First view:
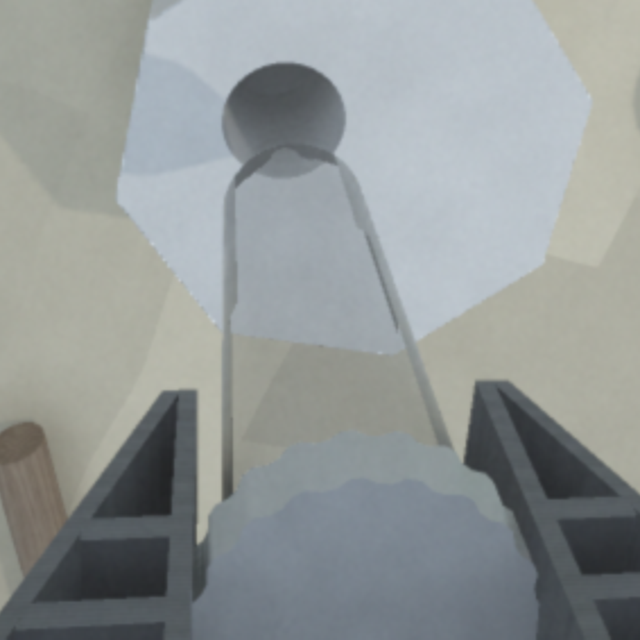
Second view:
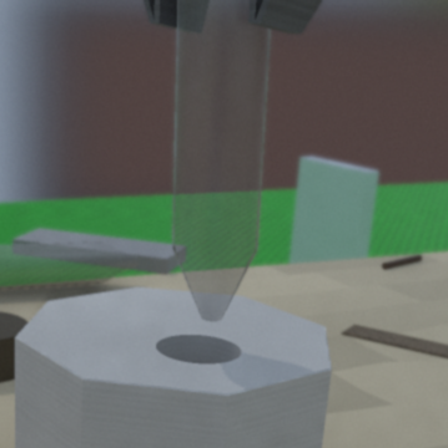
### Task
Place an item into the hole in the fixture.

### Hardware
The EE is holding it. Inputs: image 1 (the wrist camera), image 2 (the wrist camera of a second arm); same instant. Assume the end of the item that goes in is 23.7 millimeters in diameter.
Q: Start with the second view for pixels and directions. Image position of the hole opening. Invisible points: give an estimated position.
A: x=198, y=348

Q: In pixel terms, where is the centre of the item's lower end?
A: x=211, y=317

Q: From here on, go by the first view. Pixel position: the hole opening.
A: x=284, y=121

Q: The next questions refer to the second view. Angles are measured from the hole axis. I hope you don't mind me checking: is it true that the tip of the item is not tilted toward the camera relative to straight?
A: Yes

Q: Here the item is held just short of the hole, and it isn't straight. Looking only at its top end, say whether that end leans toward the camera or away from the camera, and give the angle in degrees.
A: Toward the camera, 3°

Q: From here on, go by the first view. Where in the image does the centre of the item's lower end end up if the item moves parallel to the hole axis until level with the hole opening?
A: x=282, y=143

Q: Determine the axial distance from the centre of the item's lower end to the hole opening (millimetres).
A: 8.4

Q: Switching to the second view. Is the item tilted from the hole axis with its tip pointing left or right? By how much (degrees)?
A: 2 deg right

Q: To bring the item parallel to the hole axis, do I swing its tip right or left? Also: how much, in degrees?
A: 2 deg left

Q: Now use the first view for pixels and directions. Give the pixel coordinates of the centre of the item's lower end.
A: x=285, y=162

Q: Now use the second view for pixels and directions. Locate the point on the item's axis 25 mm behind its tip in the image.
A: x=215, y=234

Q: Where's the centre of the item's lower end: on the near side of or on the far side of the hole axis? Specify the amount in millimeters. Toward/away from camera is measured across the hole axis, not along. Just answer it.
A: 3.7 mm to the far side

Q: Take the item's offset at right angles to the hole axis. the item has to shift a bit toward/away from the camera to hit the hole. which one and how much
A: toward, 3.7 mm

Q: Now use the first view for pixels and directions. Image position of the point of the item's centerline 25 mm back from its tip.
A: x=295, y=221

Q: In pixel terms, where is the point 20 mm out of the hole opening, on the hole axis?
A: x=292, y=166

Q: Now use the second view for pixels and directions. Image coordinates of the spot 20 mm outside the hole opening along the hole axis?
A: x=203, y=282

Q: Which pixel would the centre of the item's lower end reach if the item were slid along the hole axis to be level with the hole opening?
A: x=209, y=345

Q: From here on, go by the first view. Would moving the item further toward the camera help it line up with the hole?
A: Yes
